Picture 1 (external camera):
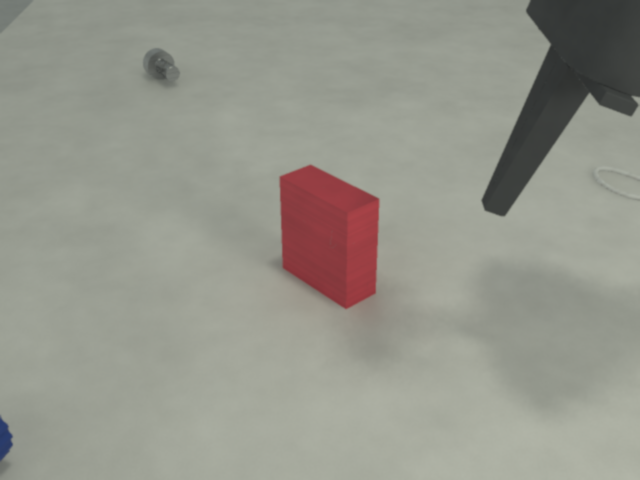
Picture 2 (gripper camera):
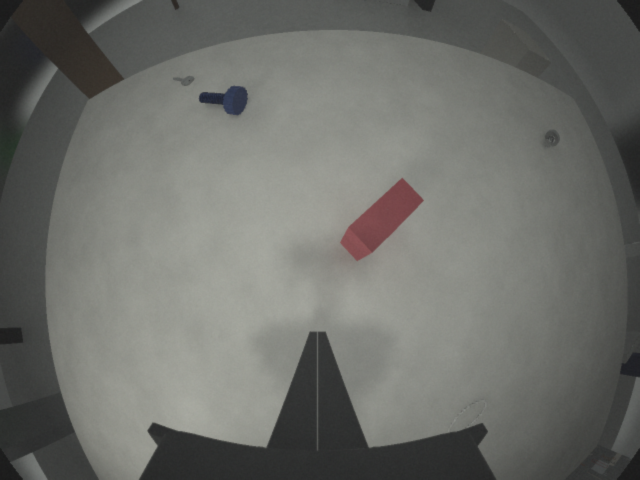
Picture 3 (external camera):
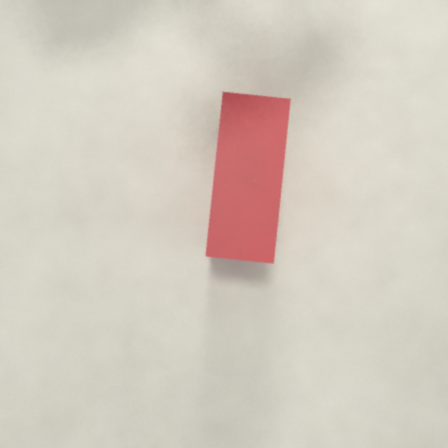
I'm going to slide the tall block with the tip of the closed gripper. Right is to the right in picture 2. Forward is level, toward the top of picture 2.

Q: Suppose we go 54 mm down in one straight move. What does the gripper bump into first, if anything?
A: Nothing
